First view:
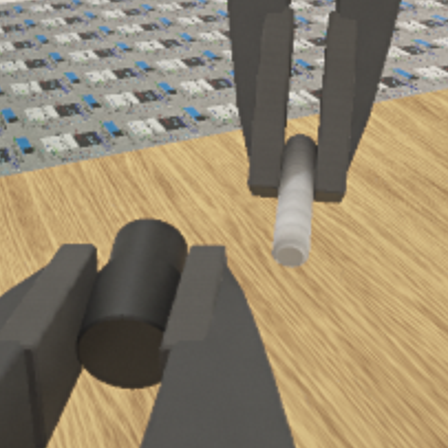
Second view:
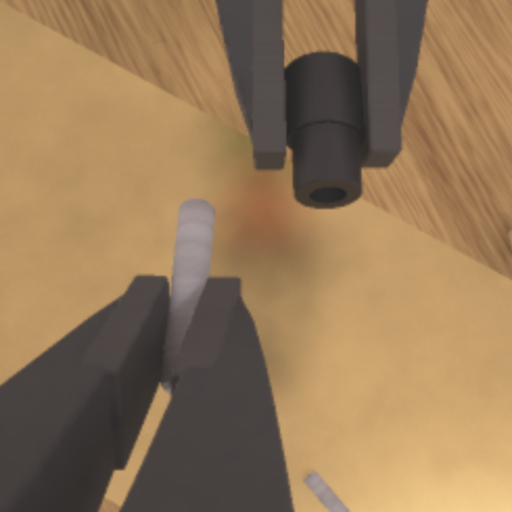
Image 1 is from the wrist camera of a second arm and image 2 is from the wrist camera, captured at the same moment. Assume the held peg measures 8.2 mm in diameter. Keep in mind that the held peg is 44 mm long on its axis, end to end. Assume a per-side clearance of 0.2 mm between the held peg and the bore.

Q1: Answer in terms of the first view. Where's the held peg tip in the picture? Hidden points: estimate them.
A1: (290, 257)

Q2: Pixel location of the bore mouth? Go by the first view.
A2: (151, 247)

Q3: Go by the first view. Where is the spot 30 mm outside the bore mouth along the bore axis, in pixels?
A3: (167, 173)

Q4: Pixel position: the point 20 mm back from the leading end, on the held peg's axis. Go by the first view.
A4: (295, 201)

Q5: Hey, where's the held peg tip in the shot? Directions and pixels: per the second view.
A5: (197, 204)

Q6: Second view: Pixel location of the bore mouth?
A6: (328, 195)

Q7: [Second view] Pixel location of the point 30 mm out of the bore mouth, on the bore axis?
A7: (335, 321)

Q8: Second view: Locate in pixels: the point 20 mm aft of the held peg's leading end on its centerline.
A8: (190, 284)

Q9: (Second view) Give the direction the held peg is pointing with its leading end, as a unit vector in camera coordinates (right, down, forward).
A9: [0.02, -0.91, 0.42]

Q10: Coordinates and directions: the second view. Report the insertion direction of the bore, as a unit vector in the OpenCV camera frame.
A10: [-0.04, -0.94, 0.35]

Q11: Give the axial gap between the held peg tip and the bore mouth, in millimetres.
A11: 0.4

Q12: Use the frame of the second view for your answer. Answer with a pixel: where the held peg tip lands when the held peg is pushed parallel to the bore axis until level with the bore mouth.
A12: (197, 202)

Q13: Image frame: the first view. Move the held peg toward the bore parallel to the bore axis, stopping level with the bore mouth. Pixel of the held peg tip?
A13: (290, 258)

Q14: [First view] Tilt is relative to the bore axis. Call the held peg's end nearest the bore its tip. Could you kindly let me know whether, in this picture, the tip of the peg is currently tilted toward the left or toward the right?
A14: The tip is tilted toward the left.

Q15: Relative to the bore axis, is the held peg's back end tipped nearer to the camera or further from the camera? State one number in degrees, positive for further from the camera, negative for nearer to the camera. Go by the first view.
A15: -4

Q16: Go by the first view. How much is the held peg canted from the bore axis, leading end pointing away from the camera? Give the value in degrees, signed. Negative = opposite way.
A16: 4

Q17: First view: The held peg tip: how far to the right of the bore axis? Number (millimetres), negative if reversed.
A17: 30.0

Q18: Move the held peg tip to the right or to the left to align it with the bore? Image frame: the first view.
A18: Left

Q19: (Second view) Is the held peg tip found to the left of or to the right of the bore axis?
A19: Left
